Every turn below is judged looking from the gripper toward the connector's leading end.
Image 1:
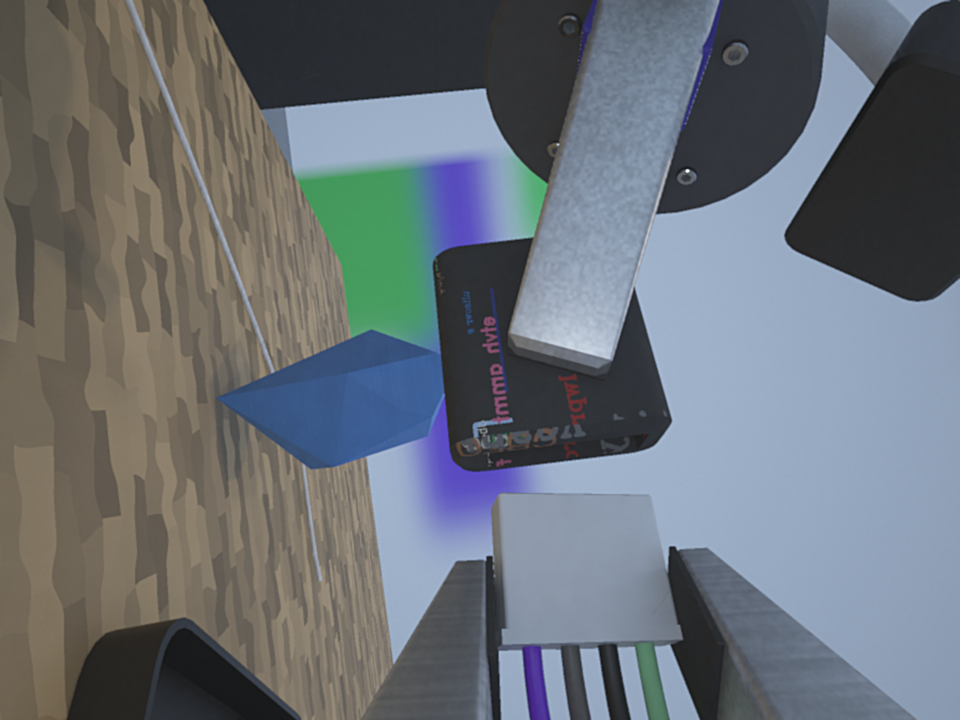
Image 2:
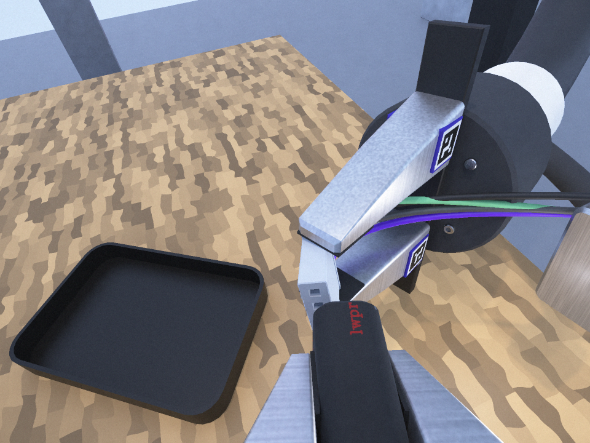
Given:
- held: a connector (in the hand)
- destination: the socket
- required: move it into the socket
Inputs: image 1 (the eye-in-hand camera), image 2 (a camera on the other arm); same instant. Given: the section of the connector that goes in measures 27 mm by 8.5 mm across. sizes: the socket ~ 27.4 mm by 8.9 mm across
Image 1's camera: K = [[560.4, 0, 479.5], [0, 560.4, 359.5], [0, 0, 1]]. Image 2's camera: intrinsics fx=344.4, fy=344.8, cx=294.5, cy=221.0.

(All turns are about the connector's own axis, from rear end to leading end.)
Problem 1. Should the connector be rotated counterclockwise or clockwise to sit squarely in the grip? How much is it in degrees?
Counterclockwise, 11°
